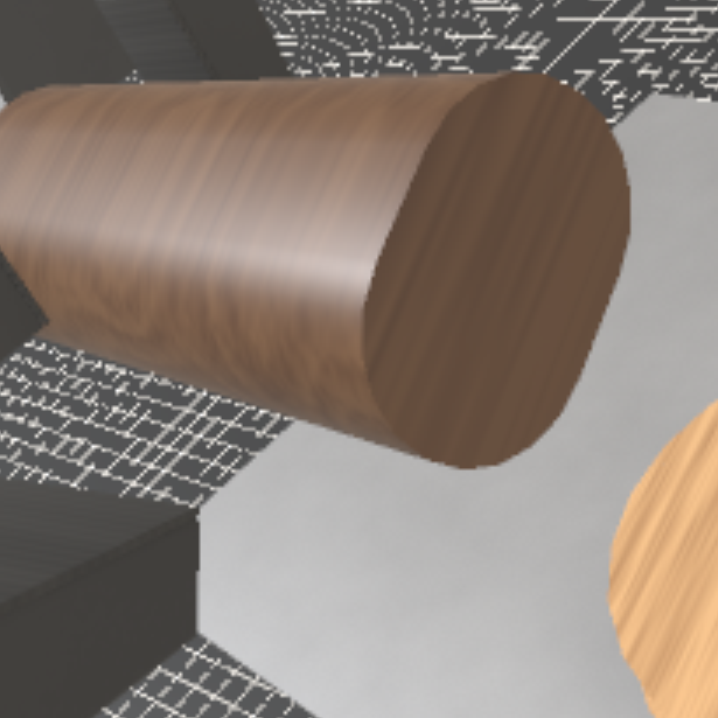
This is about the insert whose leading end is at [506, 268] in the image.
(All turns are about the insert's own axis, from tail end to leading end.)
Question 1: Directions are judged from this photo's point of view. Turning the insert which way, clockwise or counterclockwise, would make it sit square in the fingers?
clockwise
